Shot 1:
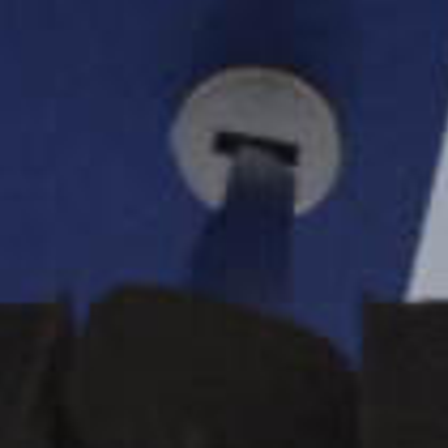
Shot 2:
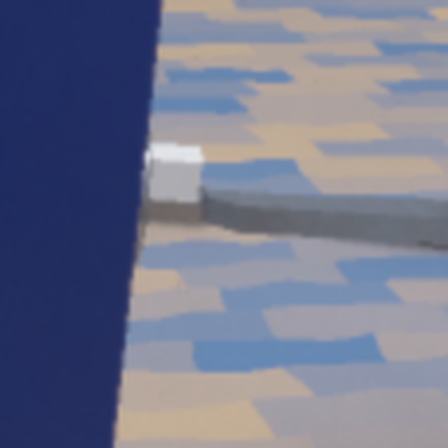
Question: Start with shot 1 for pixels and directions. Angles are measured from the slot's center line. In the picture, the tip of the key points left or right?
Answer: left
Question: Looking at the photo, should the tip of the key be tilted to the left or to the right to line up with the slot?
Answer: To the right.
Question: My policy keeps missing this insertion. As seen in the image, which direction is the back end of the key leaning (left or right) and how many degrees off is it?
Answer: Right, 3 degrees
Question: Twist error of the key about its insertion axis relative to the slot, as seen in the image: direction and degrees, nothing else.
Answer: clockwise 9°
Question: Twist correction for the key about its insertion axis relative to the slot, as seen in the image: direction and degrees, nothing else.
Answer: counterclockwise 9°
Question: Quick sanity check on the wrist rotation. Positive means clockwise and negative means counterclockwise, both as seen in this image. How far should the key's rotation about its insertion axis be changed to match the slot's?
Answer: -9°
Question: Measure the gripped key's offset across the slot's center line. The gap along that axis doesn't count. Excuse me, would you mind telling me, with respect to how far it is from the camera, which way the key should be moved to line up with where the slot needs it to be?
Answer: Farther from the camera
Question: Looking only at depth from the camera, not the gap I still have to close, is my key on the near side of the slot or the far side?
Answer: It's on the near side.
